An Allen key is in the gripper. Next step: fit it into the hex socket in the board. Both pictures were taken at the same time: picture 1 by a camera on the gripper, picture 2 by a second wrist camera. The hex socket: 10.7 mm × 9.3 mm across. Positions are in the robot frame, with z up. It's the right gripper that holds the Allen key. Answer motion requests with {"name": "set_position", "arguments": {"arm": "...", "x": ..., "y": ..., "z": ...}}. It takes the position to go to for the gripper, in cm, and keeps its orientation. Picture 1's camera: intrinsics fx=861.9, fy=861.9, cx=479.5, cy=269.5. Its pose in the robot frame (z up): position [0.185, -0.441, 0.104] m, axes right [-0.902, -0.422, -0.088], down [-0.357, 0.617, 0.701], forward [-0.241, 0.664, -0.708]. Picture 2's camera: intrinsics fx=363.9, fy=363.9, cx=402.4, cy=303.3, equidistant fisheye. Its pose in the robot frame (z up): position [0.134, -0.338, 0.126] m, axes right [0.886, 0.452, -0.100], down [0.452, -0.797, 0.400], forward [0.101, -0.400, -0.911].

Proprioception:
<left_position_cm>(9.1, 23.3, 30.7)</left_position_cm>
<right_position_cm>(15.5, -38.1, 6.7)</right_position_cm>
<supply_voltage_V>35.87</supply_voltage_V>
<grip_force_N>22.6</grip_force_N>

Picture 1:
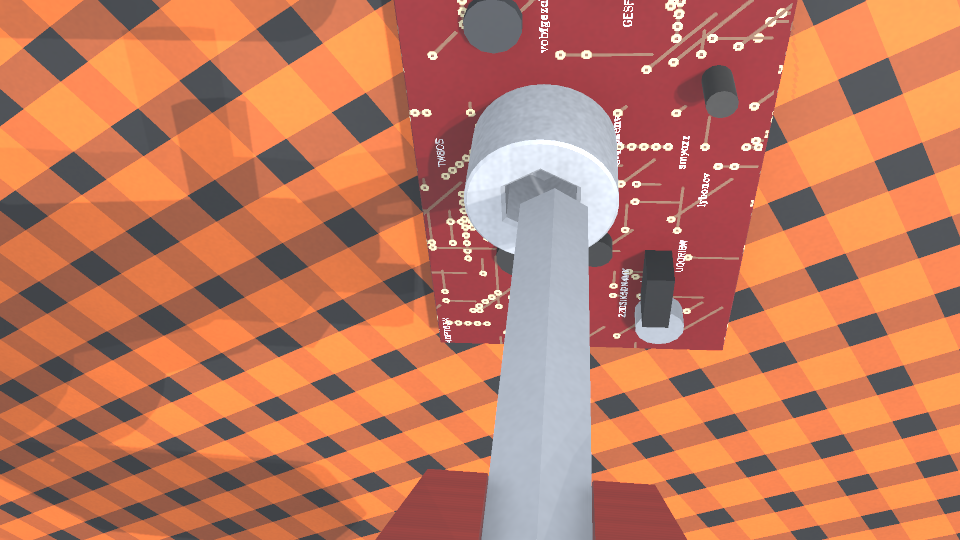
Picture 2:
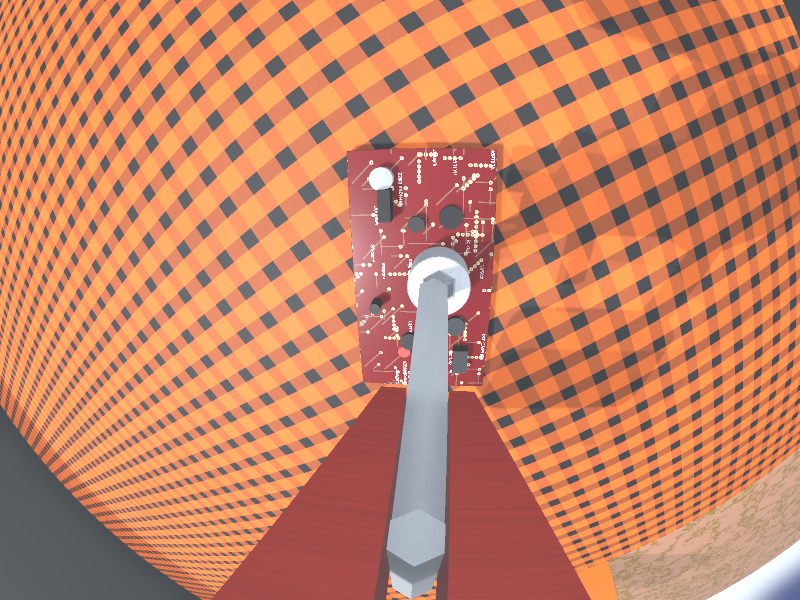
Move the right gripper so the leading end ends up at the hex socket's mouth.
{"name": "set_position", "arguments": {"arm": "right", "x": 15.7, "y": -38.0, "z": 6.4}}
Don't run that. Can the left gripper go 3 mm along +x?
{"name": "set_position", "arguments": {"arm": "left", "x": 9.4, "y": 23.3, "z": 30.7}}
